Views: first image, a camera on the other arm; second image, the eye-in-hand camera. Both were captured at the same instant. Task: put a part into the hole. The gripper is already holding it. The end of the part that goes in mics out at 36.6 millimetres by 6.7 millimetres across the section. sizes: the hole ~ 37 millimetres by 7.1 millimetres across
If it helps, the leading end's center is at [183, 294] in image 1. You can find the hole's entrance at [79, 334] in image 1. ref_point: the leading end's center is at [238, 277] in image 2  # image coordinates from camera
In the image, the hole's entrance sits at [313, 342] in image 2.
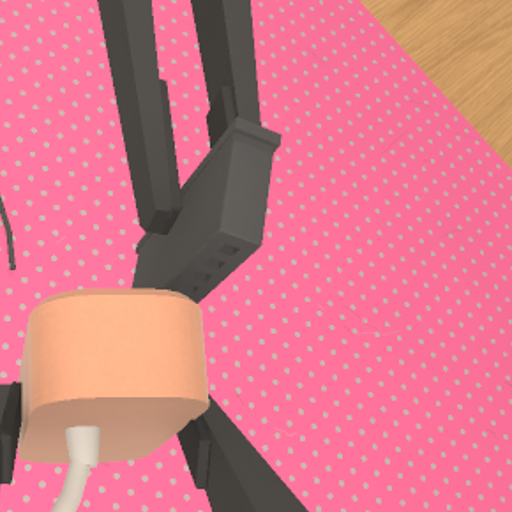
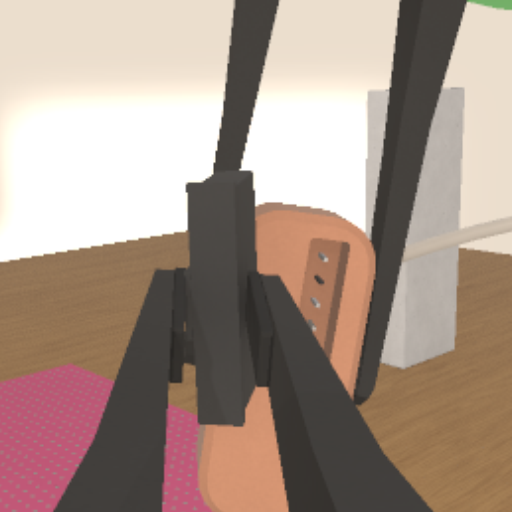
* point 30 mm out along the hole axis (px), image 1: [72, 171]
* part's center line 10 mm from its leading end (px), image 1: [192, 240]
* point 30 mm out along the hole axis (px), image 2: [346, 396]
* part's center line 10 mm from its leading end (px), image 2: [226, 292]
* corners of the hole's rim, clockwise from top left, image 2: [310, 237], [351, 242], [315, 443], [277, 438]
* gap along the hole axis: 3.3 mm
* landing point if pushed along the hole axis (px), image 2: [237, 273]
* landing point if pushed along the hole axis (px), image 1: [185, 314]
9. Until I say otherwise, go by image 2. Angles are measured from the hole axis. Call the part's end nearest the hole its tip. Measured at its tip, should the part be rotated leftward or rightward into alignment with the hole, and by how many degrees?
Leftward, 15°
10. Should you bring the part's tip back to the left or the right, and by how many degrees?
The left, 15°
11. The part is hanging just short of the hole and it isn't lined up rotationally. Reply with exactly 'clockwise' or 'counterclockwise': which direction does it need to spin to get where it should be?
clockwise
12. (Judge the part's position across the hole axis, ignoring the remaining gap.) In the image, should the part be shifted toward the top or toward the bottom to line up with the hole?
Toward the bottom
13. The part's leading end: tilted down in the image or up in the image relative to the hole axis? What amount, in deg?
4° up
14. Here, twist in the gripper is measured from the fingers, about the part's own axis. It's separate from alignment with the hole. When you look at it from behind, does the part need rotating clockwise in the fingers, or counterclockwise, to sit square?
clockwise
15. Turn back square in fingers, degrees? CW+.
+6°
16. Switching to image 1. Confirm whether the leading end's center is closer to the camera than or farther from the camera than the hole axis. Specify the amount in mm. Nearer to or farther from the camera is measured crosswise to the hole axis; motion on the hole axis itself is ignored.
7.1 mm closer
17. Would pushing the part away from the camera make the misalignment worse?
No
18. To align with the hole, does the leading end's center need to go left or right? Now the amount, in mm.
17.1 mm left
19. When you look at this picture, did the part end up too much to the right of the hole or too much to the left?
right
